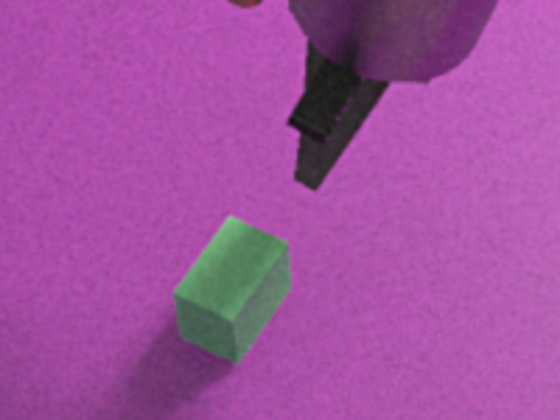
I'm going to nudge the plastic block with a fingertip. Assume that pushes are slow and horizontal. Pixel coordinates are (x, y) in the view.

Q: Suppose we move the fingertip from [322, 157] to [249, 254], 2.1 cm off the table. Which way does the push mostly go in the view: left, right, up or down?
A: down

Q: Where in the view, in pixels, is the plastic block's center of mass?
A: [233, 290]

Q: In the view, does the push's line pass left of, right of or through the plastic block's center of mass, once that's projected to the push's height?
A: Through it

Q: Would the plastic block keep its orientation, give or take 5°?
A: Yes
